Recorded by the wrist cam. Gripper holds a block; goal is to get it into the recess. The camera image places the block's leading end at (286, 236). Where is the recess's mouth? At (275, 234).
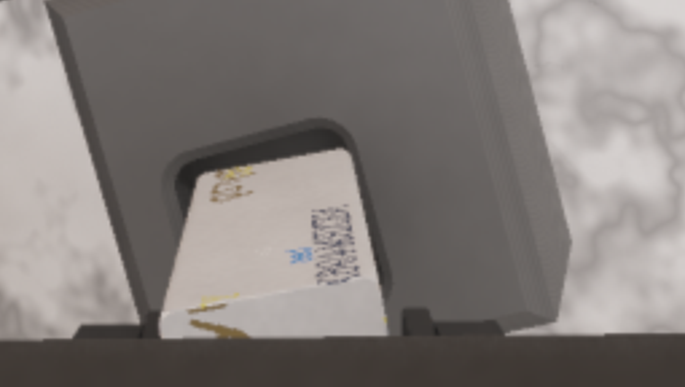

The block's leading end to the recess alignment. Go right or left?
Left
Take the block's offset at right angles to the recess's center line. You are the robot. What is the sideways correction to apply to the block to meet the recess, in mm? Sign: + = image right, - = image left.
-2.3 mm
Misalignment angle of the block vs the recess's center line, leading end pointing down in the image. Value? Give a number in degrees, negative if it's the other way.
-2
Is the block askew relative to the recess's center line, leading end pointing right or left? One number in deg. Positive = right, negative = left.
-12
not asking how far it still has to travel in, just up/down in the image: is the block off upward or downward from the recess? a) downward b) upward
b
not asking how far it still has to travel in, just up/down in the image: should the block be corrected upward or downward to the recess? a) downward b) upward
a
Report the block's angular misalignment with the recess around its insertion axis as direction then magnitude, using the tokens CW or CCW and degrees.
CW 6
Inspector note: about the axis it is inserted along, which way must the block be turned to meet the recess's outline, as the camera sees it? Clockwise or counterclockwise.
counterclockwise
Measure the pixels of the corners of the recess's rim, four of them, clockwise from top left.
(165, 168), (338, 122), (387, 300), (215, 341)
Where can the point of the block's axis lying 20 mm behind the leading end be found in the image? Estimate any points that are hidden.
(286, 292)
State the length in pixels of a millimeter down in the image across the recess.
10.0
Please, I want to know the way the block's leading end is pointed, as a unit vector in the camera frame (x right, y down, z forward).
[-0.02, -0.22, 0.98]
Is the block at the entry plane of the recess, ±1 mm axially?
No
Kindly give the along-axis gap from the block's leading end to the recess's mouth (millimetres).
6.1
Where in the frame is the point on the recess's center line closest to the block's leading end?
(262, 246)
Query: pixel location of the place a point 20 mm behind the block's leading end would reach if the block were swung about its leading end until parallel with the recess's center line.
(235, 283)
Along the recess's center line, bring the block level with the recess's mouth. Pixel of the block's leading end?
(299, 224)
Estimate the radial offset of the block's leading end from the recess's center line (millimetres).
2.6
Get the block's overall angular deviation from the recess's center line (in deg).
12
